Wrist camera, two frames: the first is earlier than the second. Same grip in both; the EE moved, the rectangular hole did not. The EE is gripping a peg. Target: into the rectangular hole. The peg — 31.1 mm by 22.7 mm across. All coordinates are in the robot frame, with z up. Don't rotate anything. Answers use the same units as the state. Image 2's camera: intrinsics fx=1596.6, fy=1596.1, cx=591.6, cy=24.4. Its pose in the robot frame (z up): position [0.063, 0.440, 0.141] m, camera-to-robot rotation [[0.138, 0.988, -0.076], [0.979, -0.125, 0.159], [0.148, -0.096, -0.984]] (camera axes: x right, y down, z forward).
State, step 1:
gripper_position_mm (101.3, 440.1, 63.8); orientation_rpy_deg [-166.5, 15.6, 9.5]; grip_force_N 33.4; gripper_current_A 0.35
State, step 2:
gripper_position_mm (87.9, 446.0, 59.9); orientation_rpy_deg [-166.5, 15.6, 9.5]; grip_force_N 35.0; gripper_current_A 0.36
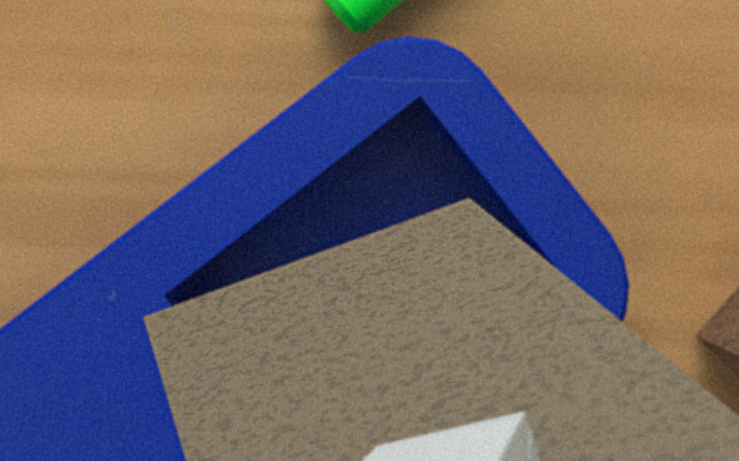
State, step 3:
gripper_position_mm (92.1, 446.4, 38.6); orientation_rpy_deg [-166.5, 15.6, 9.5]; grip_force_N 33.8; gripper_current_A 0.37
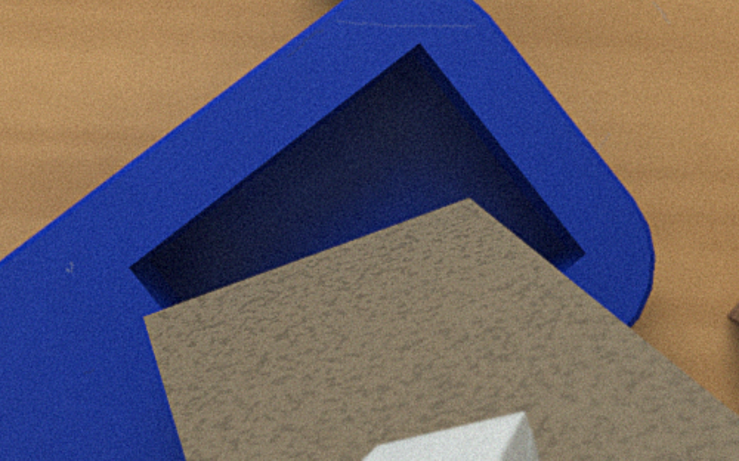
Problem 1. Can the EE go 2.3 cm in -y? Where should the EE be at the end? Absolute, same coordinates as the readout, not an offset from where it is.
(92.1, 423.4, 38.6)
